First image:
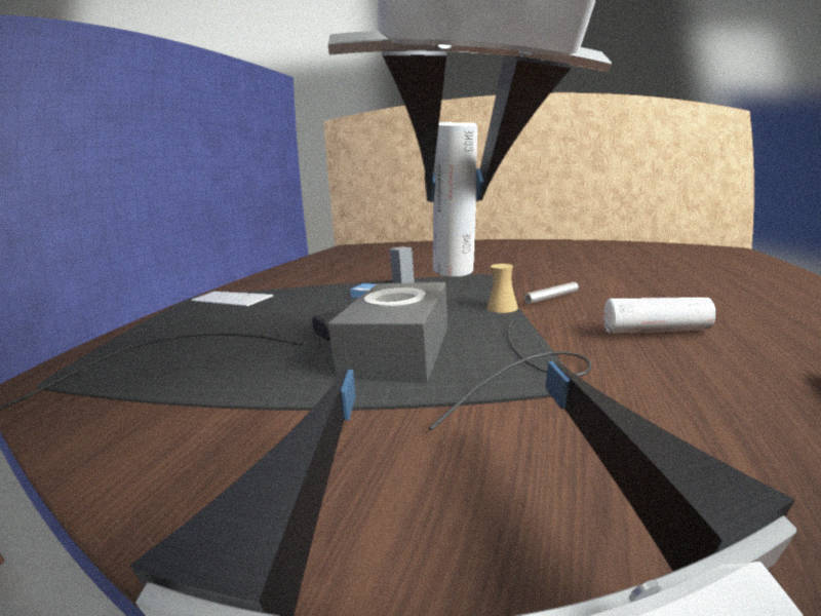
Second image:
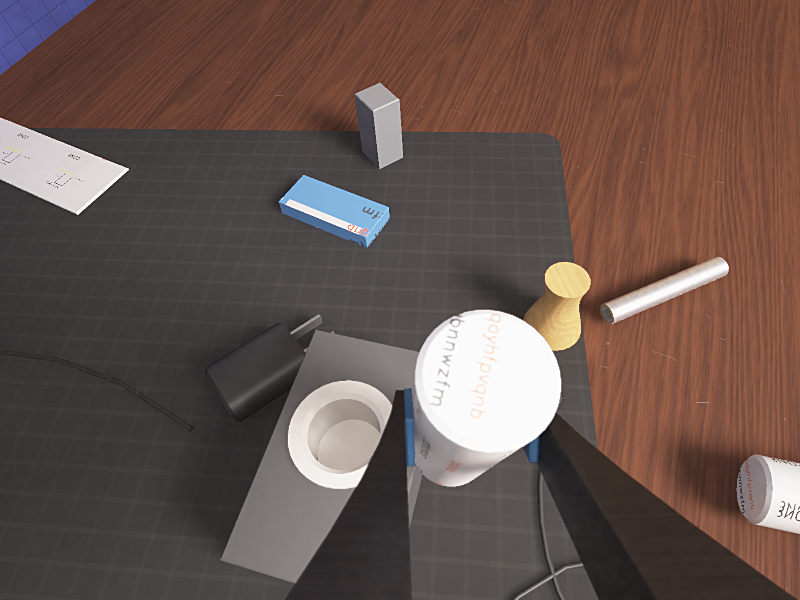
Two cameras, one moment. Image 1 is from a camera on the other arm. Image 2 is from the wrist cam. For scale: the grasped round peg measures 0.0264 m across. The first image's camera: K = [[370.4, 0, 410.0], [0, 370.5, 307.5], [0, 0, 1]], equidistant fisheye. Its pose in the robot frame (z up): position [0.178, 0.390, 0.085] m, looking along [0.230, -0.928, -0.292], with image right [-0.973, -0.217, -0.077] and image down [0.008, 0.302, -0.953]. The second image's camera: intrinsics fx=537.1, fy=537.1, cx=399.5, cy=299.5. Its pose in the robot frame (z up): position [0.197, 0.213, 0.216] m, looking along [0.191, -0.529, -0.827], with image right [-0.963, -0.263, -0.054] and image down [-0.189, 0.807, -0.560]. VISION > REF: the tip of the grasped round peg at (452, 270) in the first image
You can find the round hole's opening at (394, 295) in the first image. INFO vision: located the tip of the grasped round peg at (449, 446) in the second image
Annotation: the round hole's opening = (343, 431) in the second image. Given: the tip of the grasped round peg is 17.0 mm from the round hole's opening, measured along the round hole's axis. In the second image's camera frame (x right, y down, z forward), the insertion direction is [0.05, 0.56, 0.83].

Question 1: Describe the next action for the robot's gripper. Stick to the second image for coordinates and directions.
Swing the grasped round peg's upper end 12° further from the camera, pivoting on its tip. Move the grasped round peg 37 mm to the left and 20 mm further from the camera. Then guide it straight in.
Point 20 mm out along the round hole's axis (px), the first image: (392, 267)
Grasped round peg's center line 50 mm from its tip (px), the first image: (454, 195)
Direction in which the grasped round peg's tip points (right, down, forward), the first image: [0.02, 0.88, 0.47]
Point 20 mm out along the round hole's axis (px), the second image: (335, 410)
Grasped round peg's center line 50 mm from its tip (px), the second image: (464, 419)
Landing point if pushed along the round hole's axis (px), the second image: (448, 461)
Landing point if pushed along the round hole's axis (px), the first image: (454, 295)
